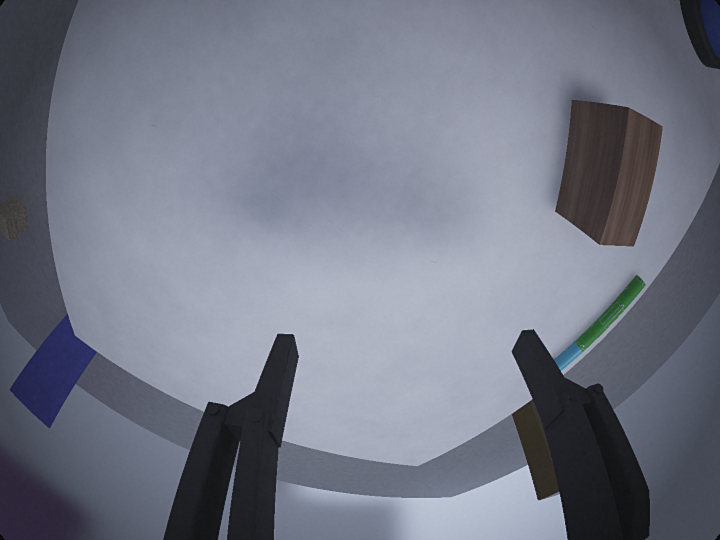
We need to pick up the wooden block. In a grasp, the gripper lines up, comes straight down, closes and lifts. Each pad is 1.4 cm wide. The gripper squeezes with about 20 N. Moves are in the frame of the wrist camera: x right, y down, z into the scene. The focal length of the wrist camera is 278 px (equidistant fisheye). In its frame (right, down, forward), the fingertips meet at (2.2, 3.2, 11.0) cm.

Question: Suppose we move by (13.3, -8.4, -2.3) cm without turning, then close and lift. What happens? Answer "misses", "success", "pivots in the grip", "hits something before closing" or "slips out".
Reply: misses

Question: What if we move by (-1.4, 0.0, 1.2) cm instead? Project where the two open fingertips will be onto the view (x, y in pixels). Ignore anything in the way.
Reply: (272, 338) and (478, 338)

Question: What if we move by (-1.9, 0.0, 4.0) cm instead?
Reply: (279, 326) and (451, 327)
